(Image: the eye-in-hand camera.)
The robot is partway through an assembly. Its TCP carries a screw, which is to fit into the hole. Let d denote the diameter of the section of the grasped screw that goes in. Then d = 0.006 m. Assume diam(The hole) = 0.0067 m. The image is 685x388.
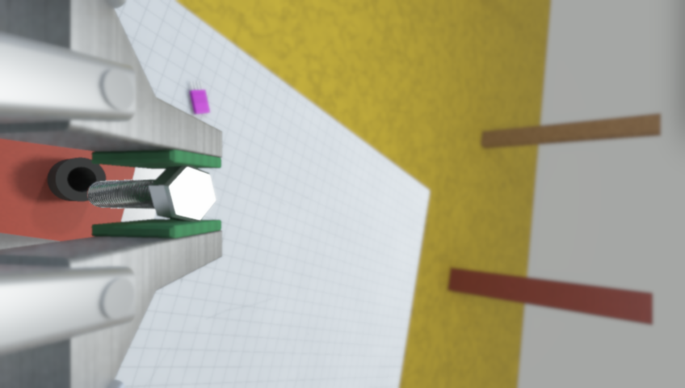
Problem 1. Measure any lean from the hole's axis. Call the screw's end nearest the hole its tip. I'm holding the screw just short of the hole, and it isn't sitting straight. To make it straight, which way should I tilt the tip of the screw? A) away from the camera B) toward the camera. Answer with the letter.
A

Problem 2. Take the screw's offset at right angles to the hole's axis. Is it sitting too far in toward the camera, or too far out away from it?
Too far in toward the camera

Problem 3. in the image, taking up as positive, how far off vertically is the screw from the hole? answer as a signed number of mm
-3.8 mm

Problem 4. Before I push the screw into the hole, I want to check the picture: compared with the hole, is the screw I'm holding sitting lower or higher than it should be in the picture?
lower

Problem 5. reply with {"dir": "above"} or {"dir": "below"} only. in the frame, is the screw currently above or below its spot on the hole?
{"dir": "below"}
